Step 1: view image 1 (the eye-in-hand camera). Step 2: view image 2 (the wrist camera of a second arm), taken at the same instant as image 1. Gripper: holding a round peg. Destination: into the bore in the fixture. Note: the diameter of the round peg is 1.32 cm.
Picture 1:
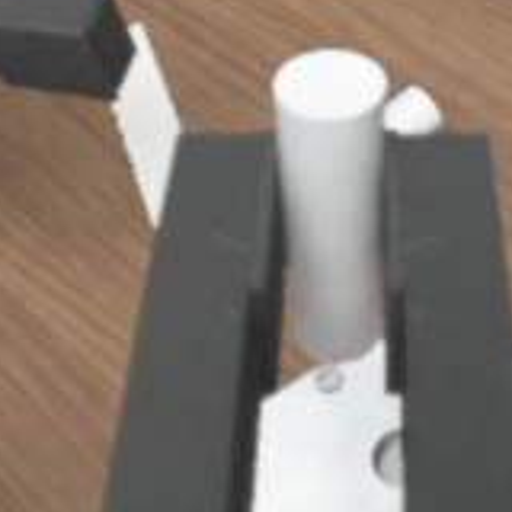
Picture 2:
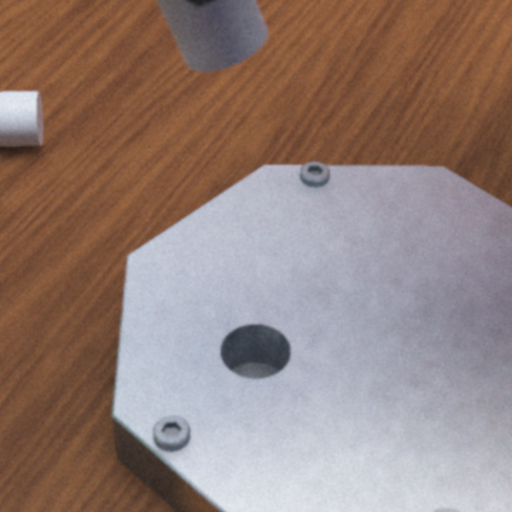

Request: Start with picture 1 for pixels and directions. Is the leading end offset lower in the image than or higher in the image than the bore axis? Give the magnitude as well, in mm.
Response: higher, 5.7 mm
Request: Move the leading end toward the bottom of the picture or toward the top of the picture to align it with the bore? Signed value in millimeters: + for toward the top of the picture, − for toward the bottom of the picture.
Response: -5.7
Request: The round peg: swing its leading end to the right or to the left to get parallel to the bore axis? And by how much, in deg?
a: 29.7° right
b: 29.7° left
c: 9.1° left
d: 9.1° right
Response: d
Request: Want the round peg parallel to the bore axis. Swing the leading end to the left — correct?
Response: no
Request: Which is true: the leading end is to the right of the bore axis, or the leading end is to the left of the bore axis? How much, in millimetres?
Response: left, 0.1 mm
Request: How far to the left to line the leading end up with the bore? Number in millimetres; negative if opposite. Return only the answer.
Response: -0.1
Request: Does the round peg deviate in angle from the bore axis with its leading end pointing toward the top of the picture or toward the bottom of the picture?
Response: down
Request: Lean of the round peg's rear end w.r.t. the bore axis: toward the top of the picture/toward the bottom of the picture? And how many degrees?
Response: up, 19.2°
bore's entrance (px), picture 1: (402, 458)
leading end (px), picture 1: (337, 329)
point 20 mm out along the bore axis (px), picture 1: (388, 439)
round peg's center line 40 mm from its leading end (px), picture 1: (331, 126)
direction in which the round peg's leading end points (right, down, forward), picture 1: [0.00, 0.75, 0.67]
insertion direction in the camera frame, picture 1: [0.17, 0.48, 0.86]
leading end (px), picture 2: (226, 45)
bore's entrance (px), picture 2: (255, 350)
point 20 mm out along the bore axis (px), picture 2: (257, 280)
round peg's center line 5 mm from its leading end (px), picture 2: (213, 17)
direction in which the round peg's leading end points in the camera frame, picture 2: [0.32, 0.72, 0.61]
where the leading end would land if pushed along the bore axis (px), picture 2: (227, 356)
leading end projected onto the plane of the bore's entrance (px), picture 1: (401, 433)
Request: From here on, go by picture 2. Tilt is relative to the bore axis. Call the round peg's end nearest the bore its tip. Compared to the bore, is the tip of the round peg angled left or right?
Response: Right.
